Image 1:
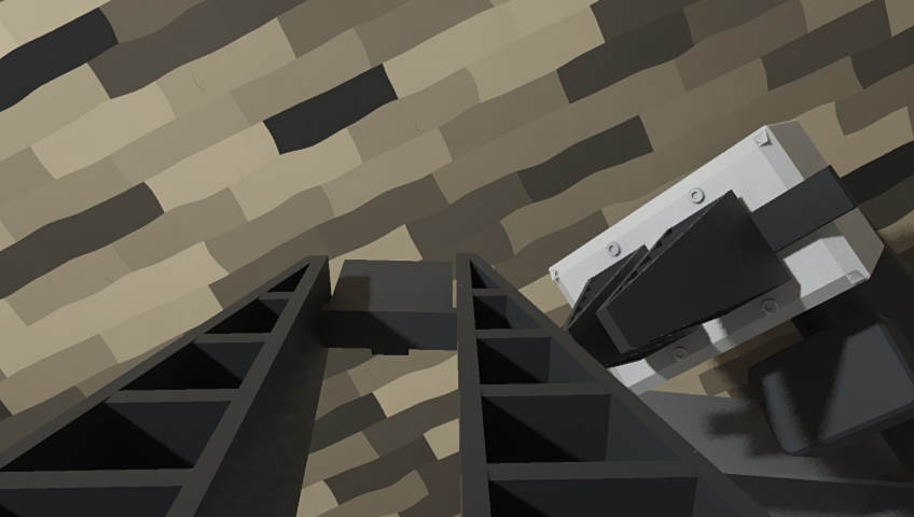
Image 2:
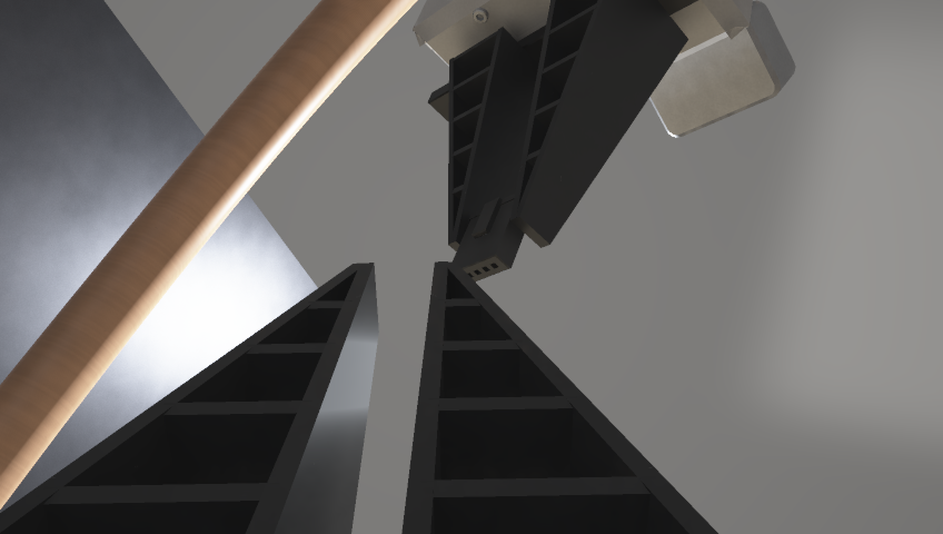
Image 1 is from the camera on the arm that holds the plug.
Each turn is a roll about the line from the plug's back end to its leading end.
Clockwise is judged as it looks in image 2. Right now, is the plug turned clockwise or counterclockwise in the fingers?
counterclockwise
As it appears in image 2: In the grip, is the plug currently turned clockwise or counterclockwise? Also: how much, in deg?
2° counterclockwise
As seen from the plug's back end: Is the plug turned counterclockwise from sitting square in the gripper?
no
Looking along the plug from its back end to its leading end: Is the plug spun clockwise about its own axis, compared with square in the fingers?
yes
